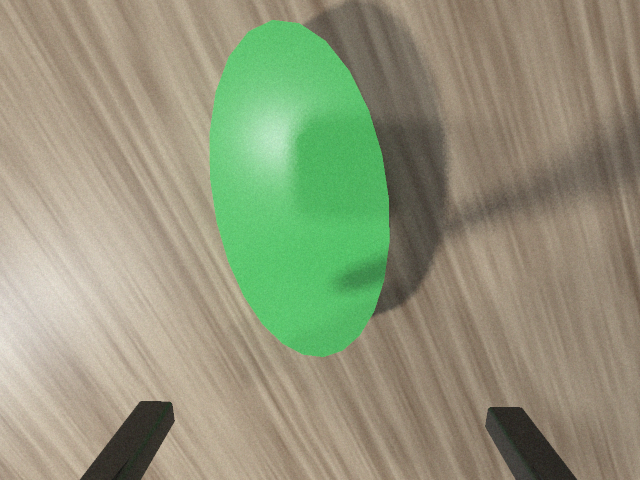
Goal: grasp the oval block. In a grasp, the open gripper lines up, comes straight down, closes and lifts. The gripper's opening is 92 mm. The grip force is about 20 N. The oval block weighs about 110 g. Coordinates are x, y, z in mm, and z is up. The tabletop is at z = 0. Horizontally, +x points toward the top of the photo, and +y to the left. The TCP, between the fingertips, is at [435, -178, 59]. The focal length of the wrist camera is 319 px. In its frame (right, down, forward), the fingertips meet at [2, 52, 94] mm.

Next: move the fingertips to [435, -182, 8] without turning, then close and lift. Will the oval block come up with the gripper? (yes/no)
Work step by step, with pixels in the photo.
Open fingertips: [236, 324] and [441, 326]
Their height above the table: 8 mm
Way in: clear.
The fingers overlap it by 11 mm from their tips.
They meet a corner or a slope.
That's too steep for friction to hold.
Answer: no
